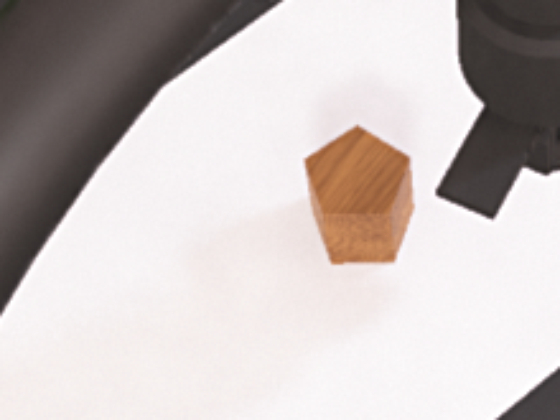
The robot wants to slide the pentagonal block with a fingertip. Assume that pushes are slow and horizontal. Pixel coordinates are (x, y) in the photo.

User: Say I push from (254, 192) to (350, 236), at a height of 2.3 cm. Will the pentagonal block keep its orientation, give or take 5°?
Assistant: No
